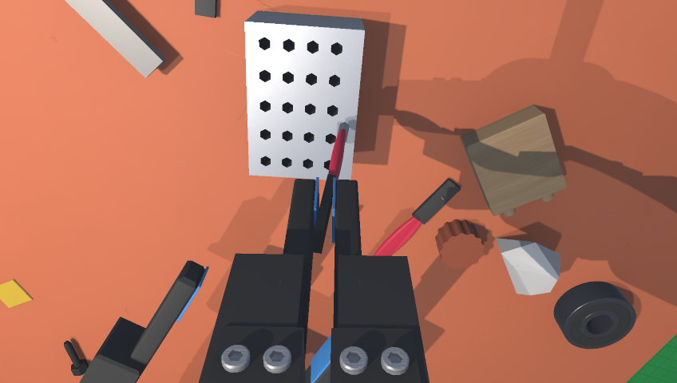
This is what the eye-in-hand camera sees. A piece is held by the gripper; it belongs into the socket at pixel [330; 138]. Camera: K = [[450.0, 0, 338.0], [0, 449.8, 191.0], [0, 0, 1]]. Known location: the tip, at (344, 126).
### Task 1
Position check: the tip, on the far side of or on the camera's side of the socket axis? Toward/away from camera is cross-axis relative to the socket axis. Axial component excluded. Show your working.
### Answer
Tip at (344, 126), socket at (330, 138)
Gap along the axis ≈ 5.7 mm
Pushed straight in, it lands at (344, 122)
Its miss has a component of 16.8 px towards the camera
Scale that way ≈ 2.07 px/mm
Offset = 16.8 / 2.07 = 8.1 mm
Final answer: camera's side
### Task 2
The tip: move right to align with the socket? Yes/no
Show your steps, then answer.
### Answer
Tip at (344, 126), socket at (330, 138)
Gap along the axis ≈ 5.7 mm
Pushed straight in, it lands at (344, 122)
Its miss has a component of 13.6 px right
Scale that way ≈ 2.2 px/mm
Offset = 13.6 / 2.2 = 6.2 mm
Final answer: no
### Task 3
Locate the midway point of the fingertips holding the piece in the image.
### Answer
(326, 193)
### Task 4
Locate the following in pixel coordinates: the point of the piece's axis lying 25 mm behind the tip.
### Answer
(337, 155)
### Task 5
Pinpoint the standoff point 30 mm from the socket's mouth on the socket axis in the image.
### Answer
(329, 167)
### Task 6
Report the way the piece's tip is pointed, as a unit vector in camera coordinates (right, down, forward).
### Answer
[0.11, -0.57, 0.81]
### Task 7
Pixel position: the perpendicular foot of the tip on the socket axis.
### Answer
(330, 143)
